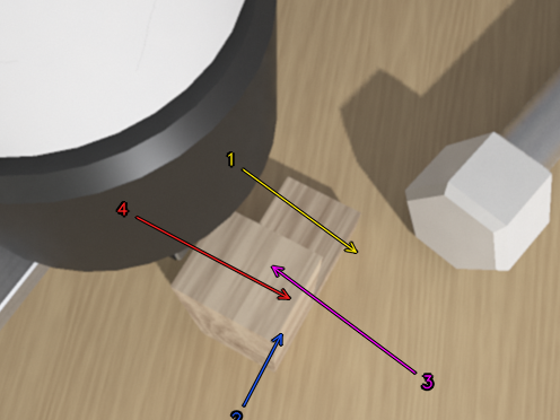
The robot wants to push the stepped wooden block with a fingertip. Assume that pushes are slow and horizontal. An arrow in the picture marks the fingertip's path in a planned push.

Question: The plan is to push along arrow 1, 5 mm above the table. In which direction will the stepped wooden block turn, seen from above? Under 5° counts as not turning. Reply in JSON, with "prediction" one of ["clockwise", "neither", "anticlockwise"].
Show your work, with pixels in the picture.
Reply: The push goes from (243, 169) to (355, 251).
In the picture, it goes mostly right.
The center of mass is at (265, 285). Projected to the push's height, it's at (266, 300).
The push's line passes above the center of mass.
Pushing right, above the center of mass, turns it clockwise.
Answer: {"prediction": "clockwise"}
